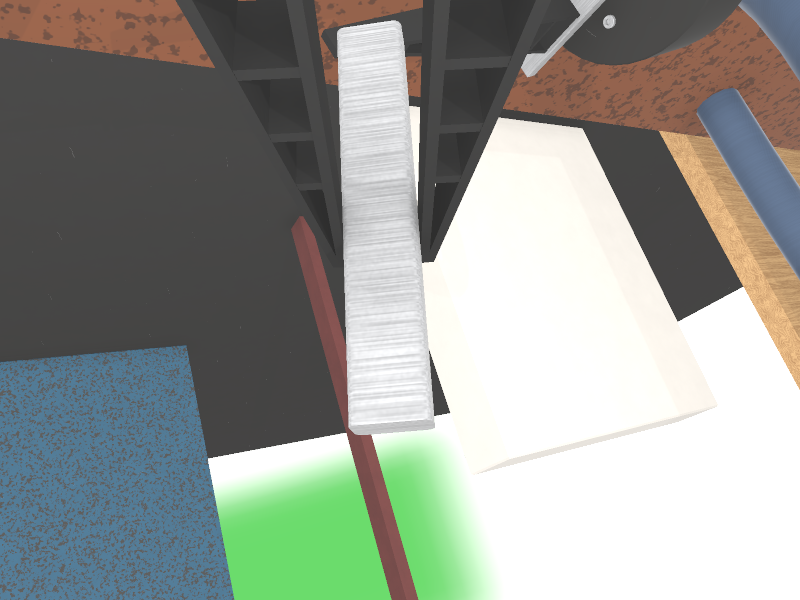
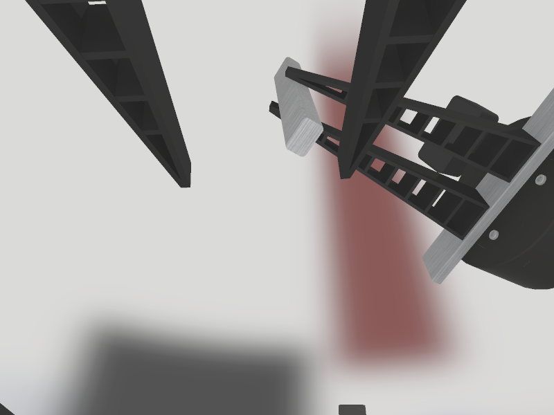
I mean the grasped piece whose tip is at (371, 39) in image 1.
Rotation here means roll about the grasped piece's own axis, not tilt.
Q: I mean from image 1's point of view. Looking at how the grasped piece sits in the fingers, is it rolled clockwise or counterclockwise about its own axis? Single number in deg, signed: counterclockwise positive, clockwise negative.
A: +7

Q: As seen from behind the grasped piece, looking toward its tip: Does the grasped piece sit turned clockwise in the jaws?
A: no
